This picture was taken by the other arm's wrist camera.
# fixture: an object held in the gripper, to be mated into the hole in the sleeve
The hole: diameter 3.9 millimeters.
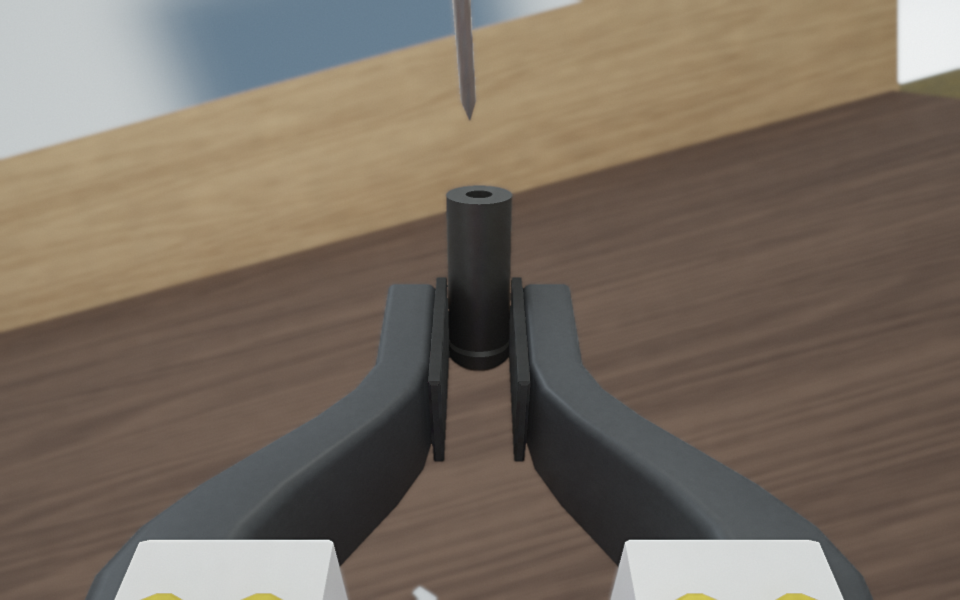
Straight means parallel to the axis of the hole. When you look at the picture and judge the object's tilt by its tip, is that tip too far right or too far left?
The tip is too far right.
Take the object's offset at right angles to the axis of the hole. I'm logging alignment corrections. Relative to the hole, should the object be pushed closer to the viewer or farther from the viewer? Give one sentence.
It should be pushed farther from the viewer.
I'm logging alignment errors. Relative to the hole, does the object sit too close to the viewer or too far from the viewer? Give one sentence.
It sits too close to the viewer.
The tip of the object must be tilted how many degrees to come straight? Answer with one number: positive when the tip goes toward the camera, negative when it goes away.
+28°
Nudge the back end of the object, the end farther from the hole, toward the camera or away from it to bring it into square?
Away from it
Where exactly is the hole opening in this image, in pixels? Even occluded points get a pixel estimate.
(479, 194)
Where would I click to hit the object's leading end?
(469, 120)
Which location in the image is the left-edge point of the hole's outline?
(465, 194)
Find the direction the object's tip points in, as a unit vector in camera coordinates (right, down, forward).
[0.05, 0.59, 0.80]
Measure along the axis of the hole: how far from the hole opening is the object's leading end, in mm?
10.7 mm
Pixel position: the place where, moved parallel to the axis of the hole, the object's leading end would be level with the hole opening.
(470, 196)
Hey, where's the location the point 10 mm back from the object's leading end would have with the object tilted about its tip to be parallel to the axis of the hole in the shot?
(469, 42)
